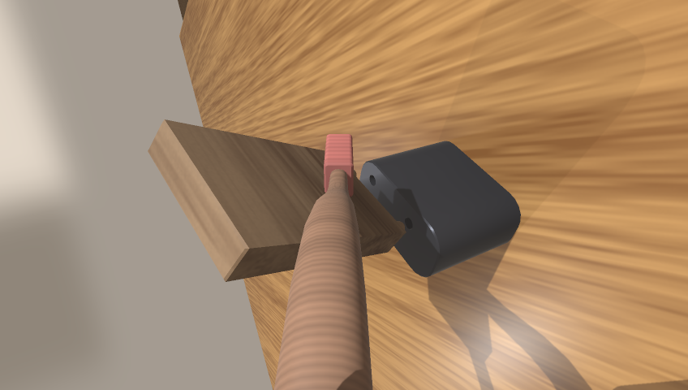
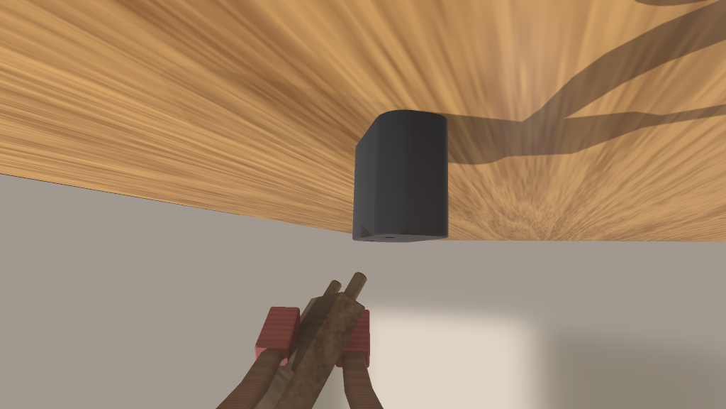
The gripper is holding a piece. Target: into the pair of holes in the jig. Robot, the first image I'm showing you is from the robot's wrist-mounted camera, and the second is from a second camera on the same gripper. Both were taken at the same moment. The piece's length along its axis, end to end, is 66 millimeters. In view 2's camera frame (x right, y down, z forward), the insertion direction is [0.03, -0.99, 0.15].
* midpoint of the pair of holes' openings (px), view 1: [389, 200]
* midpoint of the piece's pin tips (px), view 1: [375, 200]
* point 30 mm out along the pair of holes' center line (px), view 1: [315, 224]
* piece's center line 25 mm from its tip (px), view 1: [327, 198]
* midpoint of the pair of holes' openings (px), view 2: [379, 239]
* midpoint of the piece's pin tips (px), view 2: [348, 278]
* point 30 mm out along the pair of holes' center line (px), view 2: [377, 324]
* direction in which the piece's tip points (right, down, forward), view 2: [0.48, -0.76, 0.44]
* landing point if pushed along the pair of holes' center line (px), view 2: [350, 236]
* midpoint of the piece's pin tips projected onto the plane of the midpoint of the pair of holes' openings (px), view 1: [410, 189]

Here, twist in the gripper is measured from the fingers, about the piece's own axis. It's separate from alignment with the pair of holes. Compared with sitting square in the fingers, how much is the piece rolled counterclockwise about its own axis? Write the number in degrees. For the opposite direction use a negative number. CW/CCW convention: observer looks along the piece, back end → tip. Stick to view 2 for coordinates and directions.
-24

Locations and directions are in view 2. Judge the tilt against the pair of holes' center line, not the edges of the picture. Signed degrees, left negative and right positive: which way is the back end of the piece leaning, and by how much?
-27°

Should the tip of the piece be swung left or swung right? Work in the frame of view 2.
It should be swung left.

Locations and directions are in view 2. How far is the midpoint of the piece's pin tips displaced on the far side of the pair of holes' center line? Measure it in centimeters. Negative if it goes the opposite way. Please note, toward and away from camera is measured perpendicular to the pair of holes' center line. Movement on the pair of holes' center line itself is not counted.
-1.09

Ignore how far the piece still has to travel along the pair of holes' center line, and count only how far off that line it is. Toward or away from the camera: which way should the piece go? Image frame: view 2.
Away from the camera

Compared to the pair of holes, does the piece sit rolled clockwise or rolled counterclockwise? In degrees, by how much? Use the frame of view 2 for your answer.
5 deg clockwise

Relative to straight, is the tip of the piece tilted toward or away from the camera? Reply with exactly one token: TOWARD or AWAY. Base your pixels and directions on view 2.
AWAY

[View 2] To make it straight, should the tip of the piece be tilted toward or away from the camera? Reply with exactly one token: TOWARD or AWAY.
TOWARD

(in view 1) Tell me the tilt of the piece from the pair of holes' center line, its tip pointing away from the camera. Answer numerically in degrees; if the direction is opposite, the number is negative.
32

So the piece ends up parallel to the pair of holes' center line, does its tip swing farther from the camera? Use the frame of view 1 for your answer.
no
